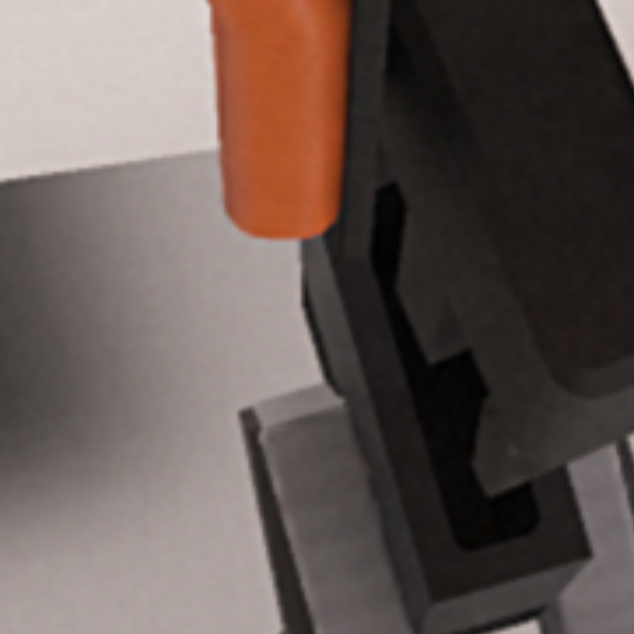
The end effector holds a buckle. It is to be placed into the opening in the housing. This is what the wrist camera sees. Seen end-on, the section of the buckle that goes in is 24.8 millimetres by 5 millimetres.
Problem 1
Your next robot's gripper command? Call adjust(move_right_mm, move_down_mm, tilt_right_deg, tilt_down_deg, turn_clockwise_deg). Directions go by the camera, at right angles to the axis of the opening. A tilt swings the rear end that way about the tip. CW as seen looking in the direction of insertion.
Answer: adjust(0.4, 0.0, 0, 0, 7)
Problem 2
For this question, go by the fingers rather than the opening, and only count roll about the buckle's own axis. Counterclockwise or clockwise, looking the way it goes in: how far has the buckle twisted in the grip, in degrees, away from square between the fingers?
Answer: counterclockwise, 23.8 degrees
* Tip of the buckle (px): (450, 312)
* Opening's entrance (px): (445, 355)
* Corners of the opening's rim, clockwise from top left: (346, 180), (433, 154), (545, 530), (458, 556)
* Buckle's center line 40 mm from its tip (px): (506, 85)
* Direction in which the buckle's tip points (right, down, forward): [0.01, -0.01, 1.00]
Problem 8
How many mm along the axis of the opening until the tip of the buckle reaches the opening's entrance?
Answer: Unclear from nearly end-on: about 2 to 18 mm. A look from the side would help.
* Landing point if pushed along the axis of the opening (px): (440, 355)
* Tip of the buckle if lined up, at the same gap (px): (457, 312)
